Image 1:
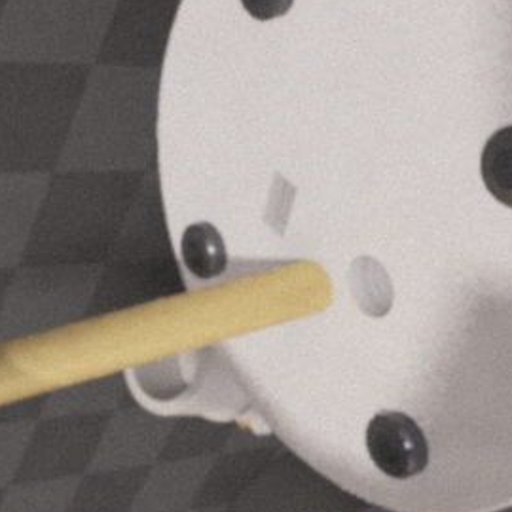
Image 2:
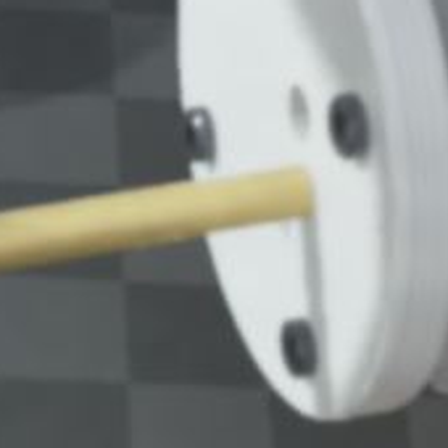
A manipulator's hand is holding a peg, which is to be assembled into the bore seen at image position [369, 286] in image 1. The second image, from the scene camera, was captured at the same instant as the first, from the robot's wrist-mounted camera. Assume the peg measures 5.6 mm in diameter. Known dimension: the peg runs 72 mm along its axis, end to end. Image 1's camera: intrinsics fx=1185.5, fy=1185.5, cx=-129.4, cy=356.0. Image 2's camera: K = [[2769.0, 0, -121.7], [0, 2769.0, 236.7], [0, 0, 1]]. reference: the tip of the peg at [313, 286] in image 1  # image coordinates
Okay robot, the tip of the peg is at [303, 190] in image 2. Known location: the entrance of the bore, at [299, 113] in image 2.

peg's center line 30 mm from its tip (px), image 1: [49, 360]
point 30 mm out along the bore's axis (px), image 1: [97, 376]
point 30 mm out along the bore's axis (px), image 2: [17, 155]
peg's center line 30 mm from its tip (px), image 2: [21, 238]
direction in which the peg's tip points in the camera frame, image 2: [0.97, -0.16, 0.16]
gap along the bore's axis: 0 mm
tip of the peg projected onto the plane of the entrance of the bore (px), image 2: [306, 190]
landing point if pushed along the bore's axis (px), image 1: [315, 285]

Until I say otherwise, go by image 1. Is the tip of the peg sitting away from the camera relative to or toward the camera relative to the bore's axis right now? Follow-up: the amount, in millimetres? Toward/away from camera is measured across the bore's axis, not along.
away, 8 mm

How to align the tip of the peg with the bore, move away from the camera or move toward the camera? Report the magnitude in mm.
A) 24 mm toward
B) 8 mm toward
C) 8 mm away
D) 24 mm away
B

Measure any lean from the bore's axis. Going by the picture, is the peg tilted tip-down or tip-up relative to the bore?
tip-down

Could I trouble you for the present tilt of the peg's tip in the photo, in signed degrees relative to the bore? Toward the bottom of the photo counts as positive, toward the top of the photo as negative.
+2°

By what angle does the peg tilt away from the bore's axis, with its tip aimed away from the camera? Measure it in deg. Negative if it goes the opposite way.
-1

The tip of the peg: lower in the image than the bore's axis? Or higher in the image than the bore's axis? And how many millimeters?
higher, 2 mm

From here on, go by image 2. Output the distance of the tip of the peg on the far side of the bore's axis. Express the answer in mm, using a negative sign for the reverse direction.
1

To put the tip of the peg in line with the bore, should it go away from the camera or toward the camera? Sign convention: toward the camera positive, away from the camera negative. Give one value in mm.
1
